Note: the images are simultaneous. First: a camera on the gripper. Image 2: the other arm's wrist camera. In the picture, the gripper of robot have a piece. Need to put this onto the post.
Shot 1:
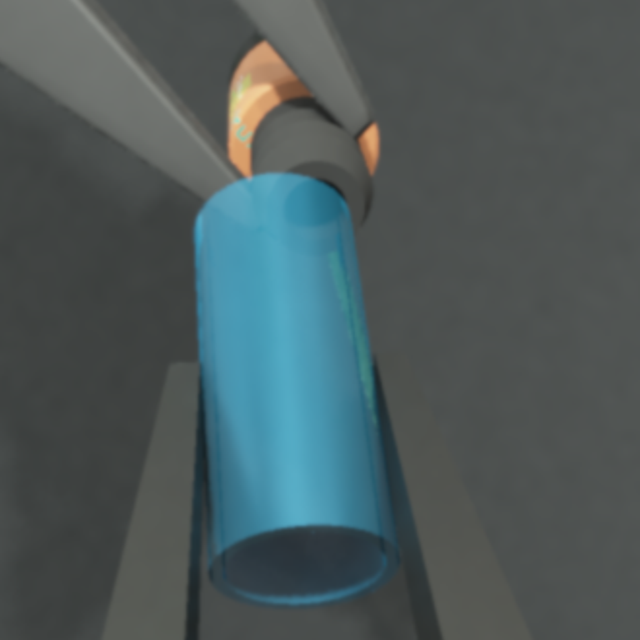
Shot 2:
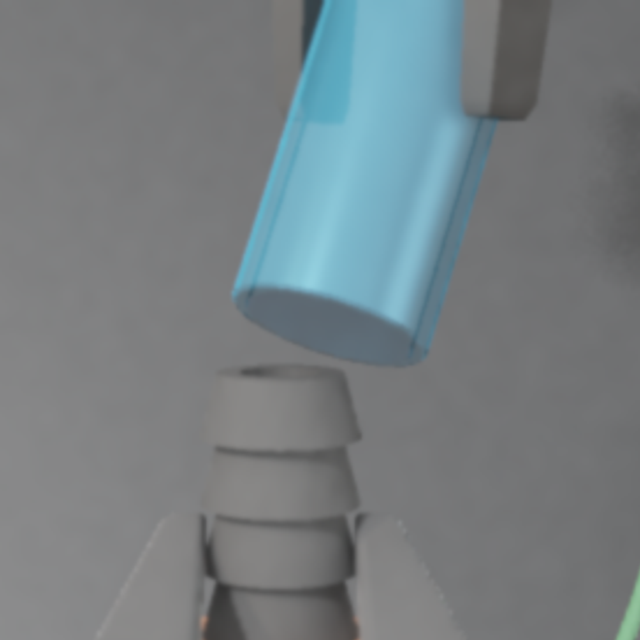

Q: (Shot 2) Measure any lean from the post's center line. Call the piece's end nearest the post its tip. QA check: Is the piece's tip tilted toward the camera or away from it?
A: The tip is tilted 22° toward the camera.
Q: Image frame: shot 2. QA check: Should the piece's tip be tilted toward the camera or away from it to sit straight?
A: The tip should be tilted 22° away from the camera.
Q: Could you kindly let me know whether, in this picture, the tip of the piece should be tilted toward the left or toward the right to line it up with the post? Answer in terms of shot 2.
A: The tip should be tilted toward the right.
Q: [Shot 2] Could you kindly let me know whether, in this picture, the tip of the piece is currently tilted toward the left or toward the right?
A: The tip is tilted toward the left.
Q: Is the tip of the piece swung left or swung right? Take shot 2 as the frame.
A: It's swung left.
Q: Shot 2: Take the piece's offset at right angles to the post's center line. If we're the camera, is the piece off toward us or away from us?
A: toward us
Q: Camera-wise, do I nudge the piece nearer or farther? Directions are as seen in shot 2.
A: farther
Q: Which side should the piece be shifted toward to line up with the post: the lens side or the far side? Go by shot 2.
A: the far side
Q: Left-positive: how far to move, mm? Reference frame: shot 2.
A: 4.4 mm
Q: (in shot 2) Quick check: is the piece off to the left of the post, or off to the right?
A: It's off to the right.
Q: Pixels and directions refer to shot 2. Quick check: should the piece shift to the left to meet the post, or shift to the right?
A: It should shift to the left.
